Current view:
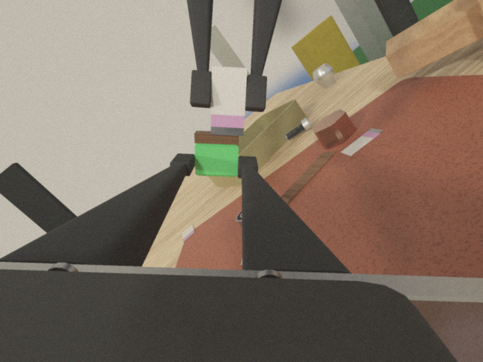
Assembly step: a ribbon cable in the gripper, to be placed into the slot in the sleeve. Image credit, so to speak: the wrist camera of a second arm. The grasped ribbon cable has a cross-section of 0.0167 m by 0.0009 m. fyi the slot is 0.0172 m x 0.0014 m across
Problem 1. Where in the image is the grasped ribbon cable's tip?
(227, 135)

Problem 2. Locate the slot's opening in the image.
(217, 132)

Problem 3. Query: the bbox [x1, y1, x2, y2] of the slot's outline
[200, 132, 233, 133]

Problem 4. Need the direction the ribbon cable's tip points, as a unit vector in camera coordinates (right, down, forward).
[-0.05, 0.95, 0.30]

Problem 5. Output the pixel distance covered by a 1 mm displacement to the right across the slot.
1.9

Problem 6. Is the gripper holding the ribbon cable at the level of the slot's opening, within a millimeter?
Yes

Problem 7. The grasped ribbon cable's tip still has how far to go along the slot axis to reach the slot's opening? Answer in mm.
0.2 mm

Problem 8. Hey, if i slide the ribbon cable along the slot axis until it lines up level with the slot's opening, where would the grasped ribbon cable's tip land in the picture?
(227, 135)

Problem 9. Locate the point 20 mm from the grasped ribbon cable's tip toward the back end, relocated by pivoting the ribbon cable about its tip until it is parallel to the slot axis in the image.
(228, 94)

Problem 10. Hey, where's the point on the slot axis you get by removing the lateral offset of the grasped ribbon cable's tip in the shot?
(217, 132)

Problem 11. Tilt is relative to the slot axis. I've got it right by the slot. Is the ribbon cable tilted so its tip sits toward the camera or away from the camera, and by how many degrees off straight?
Tip toward the camera, 5.9°

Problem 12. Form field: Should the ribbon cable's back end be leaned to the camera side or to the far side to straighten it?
The back end should be leaned 5.9° to the camera side.

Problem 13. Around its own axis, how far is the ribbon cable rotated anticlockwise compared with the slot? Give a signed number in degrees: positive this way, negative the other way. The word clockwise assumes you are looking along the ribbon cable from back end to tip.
-1.9

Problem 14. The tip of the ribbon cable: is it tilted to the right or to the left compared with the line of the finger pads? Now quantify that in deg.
1.5 degrees right

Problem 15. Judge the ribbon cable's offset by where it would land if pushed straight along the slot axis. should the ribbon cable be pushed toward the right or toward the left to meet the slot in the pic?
toward the left

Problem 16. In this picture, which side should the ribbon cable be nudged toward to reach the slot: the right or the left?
It should be nudged toward the left.
